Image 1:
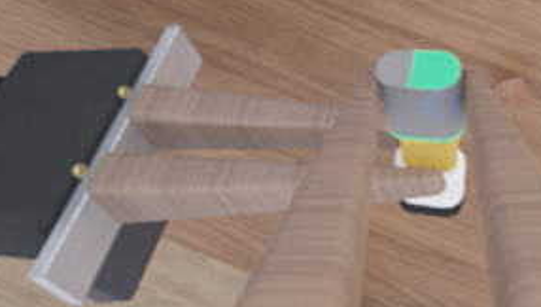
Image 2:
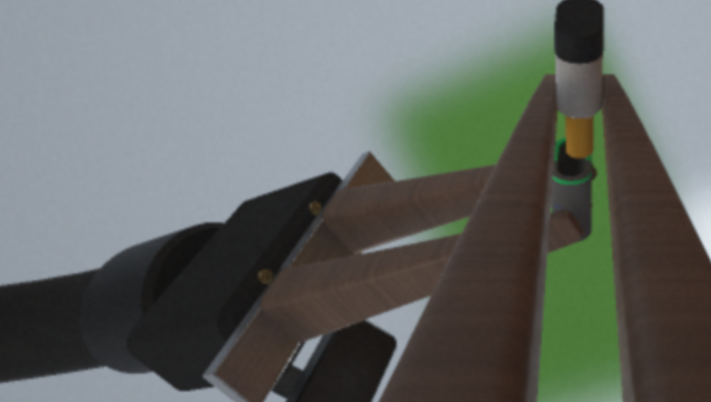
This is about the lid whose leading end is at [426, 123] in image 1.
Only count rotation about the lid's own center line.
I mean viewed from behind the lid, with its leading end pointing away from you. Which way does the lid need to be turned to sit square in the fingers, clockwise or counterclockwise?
Counterclockwise
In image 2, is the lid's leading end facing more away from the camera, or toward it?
Toward
